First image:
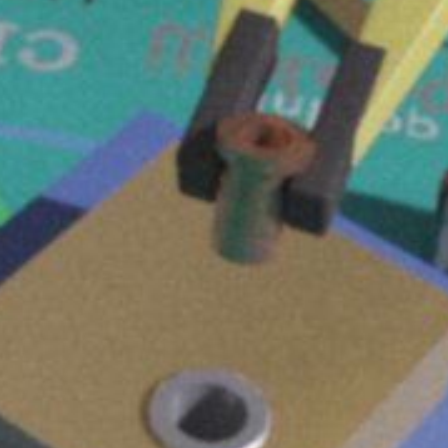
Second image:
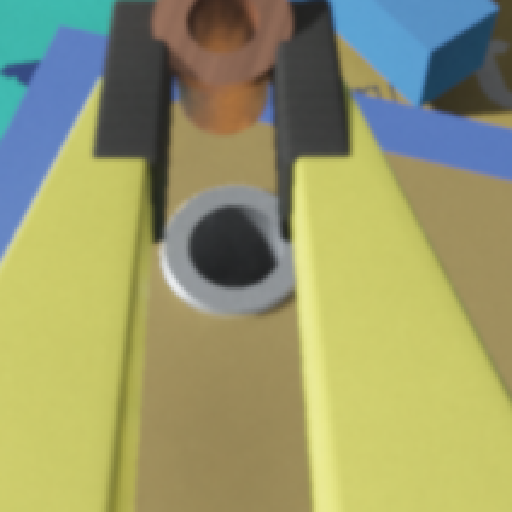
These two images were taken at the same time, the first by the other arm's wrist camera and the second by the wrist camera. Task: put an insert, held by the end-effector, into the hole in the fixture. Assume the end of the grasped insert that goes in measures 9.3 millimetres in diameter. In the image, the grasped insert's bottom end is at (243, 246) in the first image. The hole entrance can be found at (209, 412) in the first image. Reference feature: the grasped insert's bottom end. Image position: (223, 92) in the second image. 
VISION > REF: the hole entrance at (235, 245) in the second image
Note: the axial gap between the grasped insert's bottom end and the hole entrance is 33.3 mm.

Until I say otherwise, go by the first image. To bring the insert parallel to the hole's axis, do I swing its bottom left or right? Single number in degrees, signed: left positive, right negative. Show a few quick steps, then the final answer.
Bottom at (243, 246)
10 mm back along its center line: (257, 179)
If it were straight, that would be at (251, 188)
The difference has a component of 4.8 px right
At about 7.77 px/mm, that's 4.8 / 7.77 = 0.6 mm
Its back end leans asin(0.6 / 10) = 3° that way, so its bottom points left
=> -3
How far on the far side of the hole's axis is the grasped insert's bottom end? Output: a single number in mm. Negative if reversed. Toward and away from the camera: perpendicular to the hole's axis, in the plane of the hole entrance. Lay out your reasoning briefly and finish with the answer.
The first image: bottom at (243, 246), hole at (209, 412)
The second image: bottom at (223, 92), hole at (235, 245)
Let g be the gap along the axis, d the offset away from the first image's camera, and s the offset to the right in the first image
s ≈ 1.8 mm
In the first image it looks 22.3 mm out along the axis: 0.65 g + 0.76 d = 22.3
In the second image it looks 15.4 mm out along the axis: 0.49 g - 0.84 d - 0.24 s = 15.4
Solving: g = 33.5 mm, d = 0.7 mm
=> +0.7
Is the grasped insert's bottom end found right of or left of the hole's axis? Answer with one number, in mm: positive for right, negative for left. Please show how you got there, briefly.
Bottom at (243, 246), hole at (209, 412)
Gap along the axis ≈ 33.3 mm
Pushed straight in, it lands at (221, 409)
Its miss has a component of 11.8 px right
Scale that way ≈ 6.62 px/mm
Offset = 11.8 / 6.62 = 1.8 mm
=> +1.8
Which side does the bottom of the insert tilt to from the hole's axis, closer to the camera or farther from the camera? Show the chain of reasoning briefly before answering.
If it were straight, the insert would be seen about 47° from end-on
It's seen about 59° from end-on
Its back end leans 59 - 47 = 12° farther from the camera, so its bottom points closer to the camera
=> closer
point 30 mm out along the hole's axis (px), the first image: (227, 266)
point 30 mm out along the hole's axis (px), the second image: (237, 102)
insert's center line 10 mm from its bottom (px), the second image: (222, 50)
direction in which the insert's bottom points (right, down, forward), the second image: [-0.06, 0.46, 0.89]
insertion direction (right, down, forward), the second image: [-0.06, 0.65, 0.76]
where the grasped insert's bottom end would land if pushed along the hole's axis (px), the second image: (223, 254)
